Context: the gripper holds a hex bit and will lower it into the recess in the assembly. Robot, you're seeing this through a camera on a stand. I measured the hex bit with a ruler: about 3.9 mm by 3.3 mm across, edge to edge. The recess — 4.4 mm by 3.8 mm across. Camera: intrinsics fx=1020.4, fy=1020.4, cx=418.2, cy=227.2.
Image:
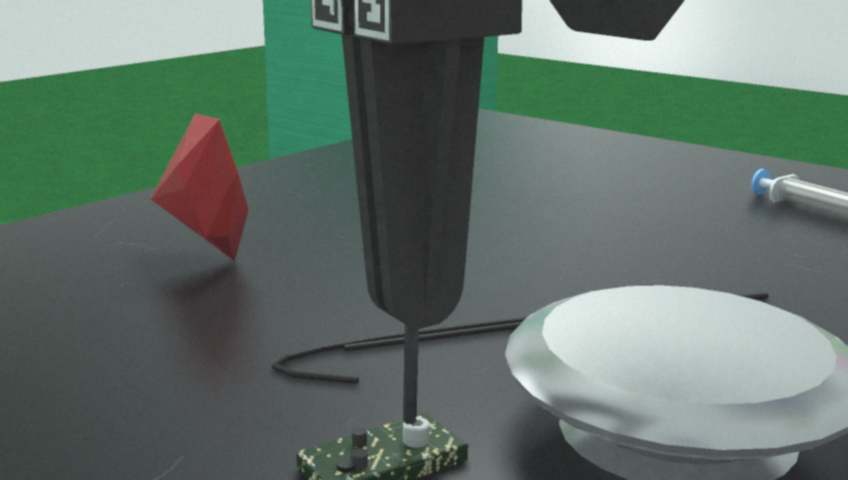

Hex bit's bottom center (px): (409, 421)
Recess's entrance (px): (416, 422)
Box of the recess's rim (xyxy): [409, 419, 423, 426]
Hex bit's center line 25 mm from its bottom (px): (411, 340)
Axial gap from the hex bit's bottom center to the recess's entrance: 2.0 mm
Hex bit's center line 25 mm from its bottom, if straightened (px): (409, 339)
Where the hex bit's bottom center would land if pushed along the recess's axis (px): (409, 428)
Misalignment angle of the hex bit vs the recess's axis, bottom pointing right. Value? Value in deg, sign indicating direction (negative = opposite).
-1
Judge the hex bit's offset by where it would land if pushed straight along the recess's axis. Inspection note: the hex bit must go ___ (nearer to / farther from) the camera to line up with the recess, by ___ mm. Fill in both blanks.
Farther from, 3.1 mm
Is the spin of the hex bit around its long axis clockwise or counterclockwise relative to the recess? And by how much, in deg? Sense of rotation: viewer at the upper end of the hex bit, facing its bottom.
Can't tell exactly from this view: probably between 35° clockwise and 1° clockwise. I'd look again from closer, or from another side.
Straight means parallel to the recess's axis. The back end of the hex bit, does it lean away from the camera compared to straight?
No
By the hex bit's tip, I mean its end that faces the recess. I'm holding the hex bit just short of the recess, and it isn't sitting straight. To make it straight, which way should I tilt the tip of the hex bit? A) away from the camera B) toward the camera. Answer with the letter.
B
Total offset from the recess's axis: 3.7 mm
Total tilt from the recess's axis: 2°
